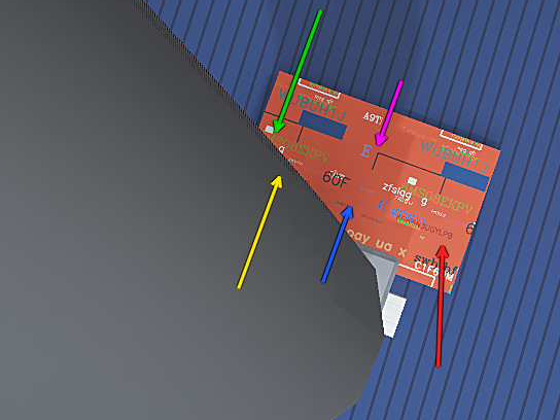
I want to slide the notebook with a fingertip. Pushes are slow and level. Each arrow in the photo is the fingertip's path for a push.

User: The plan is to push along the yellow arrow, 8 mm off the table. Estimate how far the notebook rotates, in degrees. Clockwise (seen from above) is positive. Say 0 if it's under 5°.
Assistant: 19
